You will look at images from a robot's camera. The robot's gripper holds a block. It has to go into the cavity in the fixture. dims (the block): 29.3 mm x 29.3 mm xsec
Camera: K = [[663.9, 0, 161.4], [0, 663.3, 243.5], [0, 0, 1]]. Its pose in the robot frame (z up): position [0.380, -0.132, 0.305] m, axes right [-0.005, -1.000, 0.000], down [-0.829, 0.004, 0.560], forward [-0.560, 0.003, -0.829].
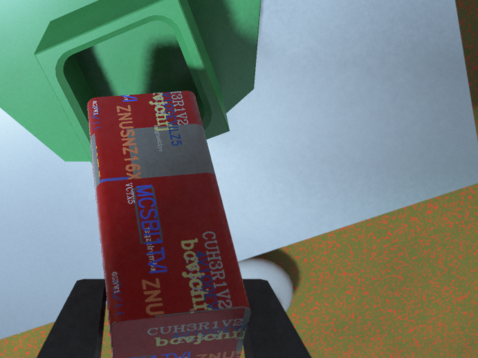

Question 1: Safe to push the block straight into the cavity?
Not yet. Swing the block's rear end 9° left and 18° closer to the camera, pivoting on its tip. Twist it 22° counterclockwise, as seen from its rear end. Shift the block 3 mm left and 6 mm closer to the camera. Then slide it straight in.
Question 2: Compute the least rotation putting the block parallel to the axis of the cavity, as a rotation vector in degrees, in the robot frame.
[-8, 18, 0]
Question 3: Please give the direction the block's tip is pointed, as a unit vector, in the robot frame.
[0.31, 0.14, -0.94]
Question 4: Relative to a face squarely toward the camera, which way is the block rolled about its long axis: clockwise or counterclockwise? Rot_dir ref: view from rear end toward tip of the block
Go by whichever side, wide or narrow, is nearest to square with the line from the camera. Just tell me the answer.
Clockwise
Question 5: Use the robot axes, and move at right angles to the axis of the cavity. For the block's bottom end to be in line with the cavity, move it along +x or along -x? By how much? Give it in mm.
+x, 6 mm
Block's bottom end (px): (141, 134)
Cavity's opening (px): (135, 94)
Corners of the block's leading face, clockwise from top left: (86, 97), (195, 89), (189, 166), (93, 174)
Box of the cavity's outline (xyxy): [55, 16, 210, 162]
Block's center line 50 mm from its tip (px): (166, 278)
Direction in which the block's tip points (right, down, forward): [-0.14, -0.79, 0.60]
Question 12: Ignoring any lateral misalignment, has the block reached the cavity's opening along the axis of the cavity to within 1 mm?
No
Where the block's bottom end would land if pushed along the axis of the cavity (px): (142, 114)
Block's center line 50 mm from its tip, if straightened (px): (136, 230)
